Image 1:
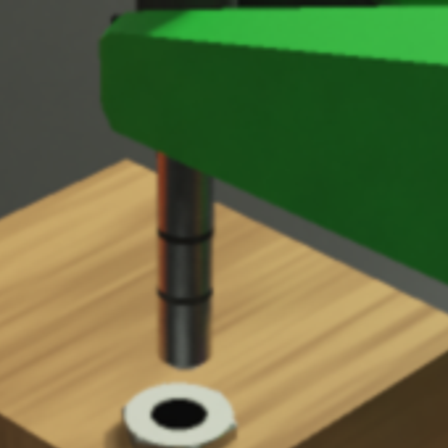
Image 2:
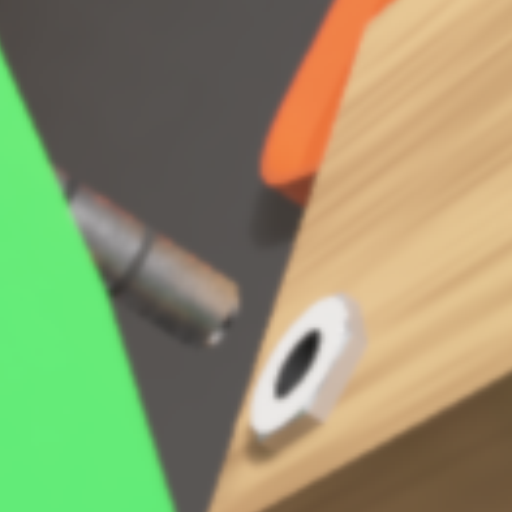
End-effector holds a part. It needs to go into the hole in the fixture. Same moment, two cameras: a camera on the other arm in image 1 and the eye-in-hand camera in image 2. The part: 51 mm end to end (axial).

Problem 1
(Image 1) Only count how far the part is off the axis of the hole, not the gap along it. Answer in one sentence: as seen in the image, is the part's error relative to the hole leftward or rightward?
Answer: Its error is rightward.

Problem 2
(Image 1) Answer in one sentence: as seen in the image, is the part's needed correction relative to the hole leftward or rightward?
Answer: Its needed correction is leftward.
